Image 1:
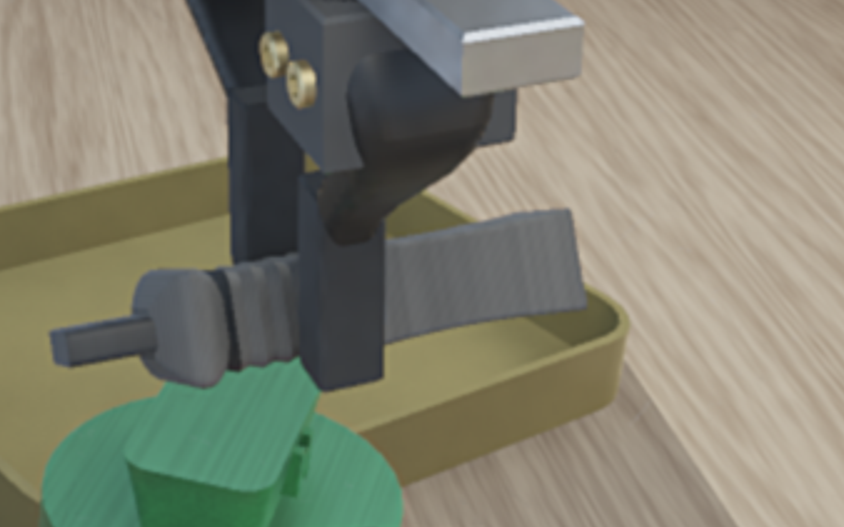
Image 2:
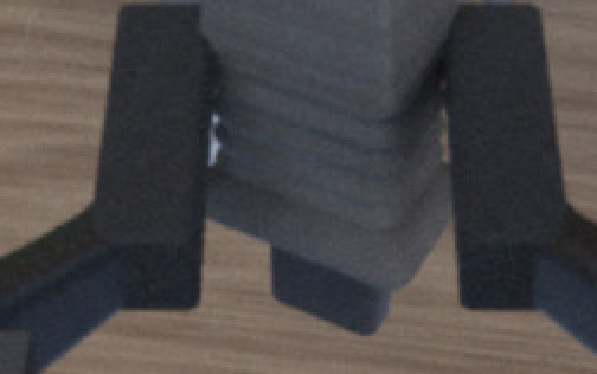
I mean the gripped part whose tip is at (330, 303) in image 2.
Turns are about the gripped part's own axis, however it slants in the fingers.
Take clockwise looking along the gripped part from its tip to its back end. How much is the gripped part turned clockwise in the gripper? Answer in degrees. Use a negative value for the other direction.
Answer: -28

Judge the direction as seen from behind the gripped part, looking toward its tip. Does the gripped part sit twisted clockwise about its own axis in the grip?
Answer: Yes
